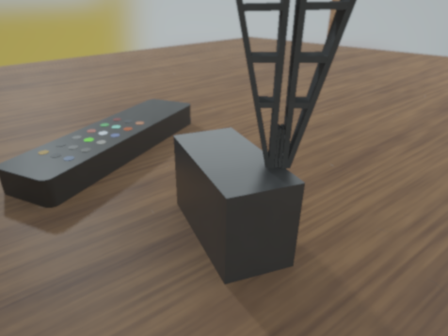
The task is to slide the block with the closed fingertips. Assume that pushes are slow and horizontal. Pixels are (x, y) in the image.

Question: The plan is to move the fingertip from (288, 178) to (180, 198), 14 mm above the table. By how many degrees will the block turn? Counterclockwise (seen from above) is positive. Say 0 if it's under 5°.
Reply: 55
